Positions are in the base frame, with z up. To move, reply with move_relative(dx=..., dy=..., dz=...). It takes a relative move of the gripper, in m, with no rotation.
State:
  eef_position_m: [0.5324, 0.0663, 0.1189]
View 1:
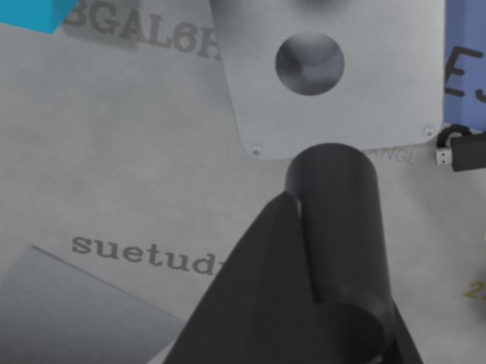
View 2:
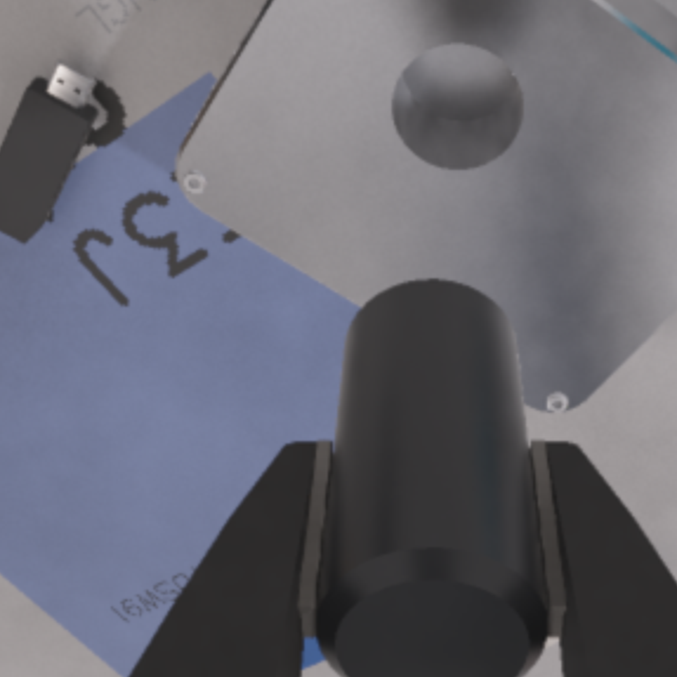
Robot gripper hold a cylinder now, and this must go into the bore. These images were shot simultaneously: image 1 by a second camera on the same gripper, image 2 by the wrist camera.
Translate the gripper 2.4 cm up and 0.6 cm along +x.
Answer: move_relative(dx=0.0060, dy=0.0000, dz=0.0240)
